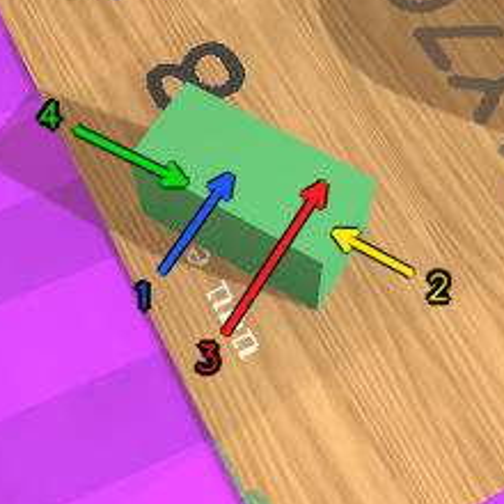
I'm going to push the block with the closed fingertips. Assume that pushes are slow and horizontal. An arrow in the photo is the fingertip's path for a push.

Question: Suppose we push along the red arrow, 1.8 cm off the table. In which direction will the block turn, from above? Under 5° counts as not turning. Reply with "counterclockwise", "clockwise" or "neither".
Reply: counterclockwise
